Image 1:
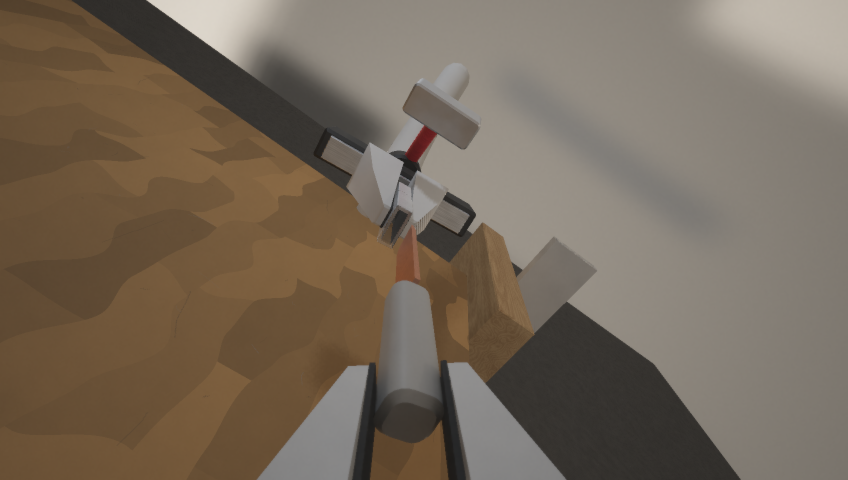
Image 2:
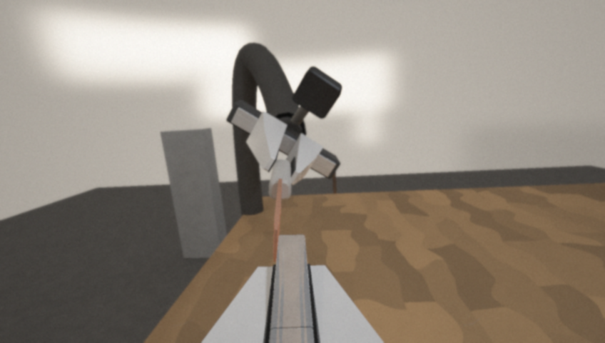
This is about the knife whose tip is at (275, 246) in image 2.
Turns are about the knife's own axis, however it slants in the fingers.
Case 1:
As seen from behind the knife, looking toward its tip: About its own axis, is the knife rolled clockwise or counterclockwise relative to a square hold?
clockwise
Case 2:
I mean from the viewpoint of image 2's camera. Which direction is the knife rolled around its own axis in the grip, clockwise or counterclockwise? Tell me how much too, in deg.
counterclockwise, 27 deg
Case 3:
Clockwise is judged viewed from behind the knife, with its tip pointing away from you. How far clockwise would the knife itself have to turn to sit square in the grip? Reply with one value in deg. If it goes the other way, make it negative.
-27
